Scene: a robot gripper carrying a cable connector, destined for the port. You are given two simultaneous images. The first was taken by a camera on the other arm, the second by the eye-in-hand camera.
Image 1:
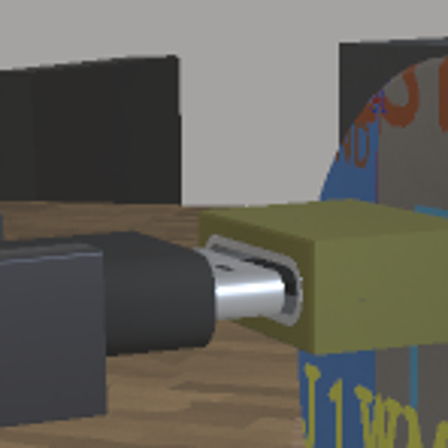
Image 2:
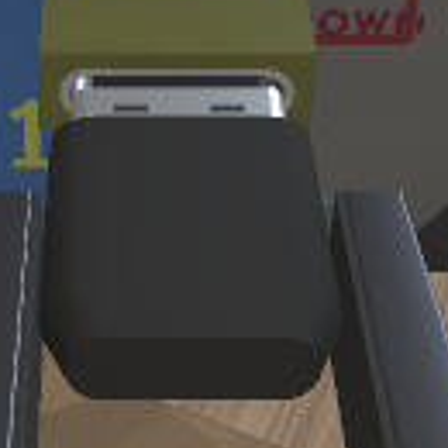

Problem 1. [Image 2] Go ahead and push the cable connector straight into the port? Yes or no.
Yes. It's lined up and straight, so slide it straight in.

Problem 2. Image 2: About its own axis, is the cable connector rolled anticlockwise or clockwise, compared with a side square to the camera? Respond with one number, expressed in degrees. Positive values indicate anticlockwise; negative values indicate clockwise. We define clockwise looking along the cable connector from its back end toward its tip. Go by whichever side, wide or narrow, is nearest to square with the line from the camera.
-4
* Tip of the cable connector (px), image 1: (239, 279)
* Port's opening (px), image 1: (250, 278)
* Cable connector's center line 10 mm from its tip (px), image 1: (163, 286)
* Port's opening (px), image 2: (176, 94)
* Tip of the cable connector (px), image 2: (177, 101)
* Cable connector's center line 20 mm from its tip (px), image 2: (183, 213)
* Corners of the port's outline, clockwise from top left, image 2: (69, 75), (285, 76), (282, 112), (70, 111)
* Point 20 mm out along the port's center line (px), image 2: (182, 203)
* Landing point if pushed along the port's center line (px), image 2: (176, 94)
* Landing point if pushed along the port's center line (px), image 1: (250, 278)

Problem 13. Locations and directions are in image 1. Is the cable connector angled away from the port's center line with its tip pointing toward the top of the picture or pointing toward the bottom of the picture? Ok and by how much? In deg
0°
